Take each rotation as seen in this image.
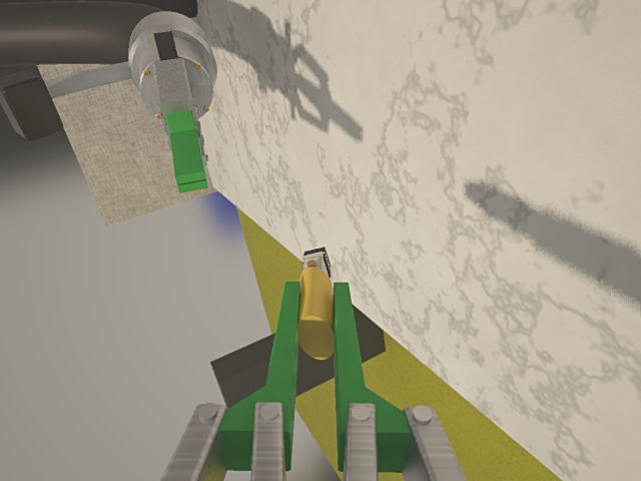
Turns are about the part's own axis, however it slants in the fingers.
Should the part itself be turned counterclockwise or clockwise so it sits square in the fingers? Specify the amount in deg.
17° clockwise
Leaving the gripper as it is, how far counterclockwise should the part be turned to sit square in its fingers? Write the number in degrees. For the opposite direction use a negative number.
-17
